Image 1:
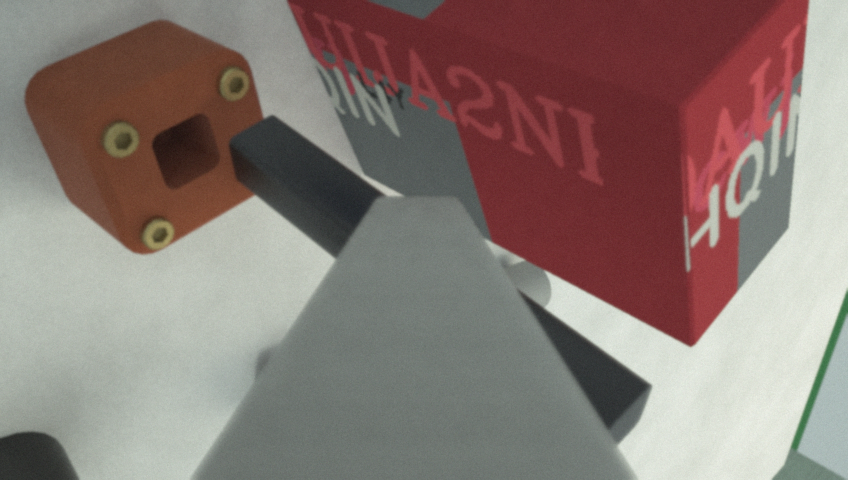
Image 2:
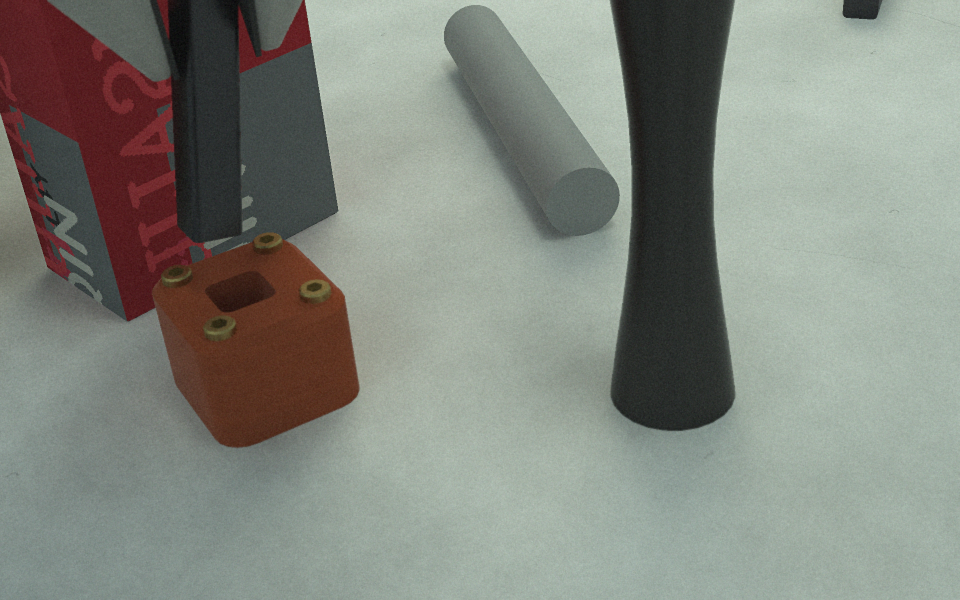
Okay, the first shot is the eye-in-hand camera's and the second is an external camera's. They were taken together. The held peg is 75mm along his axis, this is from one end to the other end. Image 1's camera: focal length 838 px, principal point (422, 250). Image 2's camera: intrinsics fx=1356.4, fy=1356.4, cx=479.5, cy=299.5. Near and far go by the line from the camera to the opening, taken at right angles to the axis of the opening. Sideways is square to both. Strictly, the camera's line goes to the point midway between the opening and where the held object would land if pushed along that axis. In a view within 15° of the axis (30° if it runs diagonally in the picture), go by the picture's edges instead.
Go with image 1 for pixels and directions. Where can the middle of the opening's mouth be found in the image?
(187, 151)

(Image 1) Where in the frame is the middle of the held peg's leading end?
(256, 148)

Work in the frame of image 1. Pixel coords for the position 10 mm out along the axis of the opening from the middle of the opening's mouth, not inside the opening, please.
(219, 171)

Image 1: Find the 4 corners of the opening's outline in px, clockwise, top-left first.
(148, 138), (206, 109), (222, 164), (168, 193)

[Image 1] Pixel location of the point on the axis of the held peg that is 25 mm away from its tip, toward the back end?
(356, 224)

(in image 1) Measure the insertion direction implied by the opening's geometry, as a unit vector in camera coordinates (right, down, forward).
[-0.70, -0.40, 0.60]

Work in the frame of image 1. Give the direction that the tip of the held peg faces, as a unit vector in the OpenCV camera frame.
[-0.71, -0.52, 0.47]

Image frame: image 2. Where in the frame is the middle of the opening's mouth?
(240, 291)

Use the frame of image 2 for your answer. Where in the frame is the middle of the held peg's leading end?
(209, 228)

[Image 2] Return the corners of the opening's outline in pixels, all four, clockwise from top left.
(201, 288), (255, 268), (279, 293), (223, 315)

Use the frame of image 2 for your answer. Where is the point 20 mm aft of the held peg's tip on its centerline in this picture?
(206, 128)

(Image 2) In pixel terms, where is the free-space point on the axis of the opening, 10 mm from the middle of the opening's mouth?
(230, 246)

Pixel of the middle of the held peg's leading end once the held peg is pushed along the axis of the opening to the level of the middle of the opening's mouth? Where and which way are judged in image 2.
(220, 276)

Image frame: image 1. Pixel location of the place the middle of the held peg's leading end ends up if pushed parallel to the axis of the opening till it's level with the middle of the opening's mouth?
(220, 128)

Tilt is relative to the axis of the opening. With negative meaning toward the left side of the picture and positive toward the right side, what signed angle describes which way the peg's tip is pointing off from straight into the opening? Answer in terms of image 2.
-10°

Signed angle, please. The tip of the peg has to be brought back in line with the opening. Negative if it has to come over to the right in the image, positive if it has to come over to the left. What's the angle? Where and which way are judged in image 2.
-10°

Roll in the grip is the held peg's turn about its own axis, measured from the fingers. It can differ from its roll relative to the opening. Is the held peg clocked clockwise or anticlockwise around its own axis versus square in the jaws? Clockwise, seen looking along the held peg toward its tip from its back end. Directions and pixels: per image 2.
Anticlockwise

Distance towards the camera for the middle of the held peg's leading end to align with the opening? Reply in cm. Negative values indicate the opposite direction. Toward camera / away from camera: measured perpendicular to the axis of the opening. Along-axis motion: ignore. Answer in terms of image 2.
0.67

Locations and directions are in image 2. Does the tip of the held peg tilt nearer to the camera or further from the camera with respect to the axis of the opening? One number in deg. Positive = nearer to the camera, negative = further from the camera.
3
